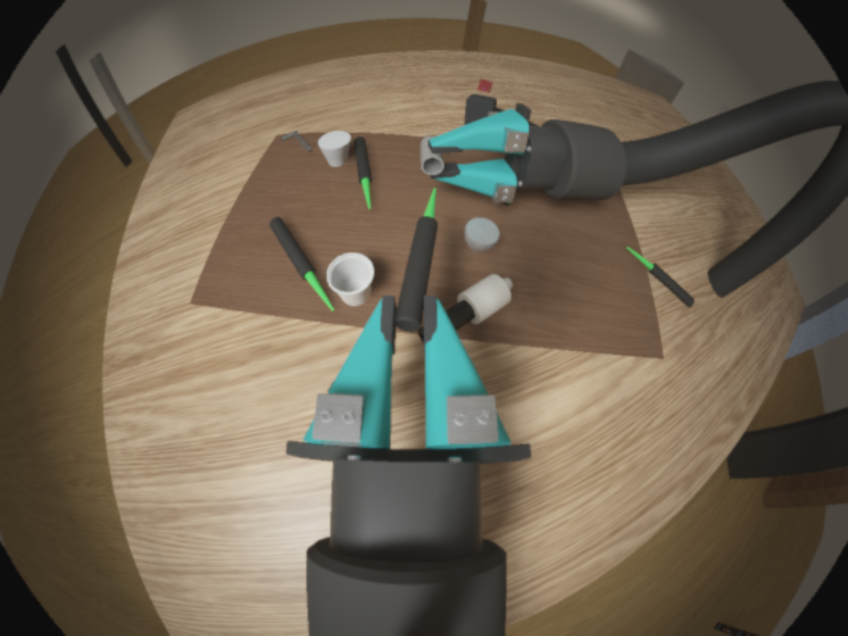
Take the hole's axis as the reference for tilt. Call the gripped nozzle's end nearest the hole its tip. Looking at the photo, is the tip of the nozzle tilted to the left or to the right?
To the right.
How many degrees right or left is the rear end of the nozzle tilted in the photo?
9° left.
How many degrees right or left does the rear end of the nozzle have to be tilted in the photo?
9° right.
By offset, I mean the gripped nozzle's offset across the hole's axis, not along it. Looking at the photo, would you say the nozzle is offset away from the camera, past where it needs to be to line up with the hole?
Yes
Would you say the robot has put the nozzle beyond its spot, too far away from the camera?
Yes
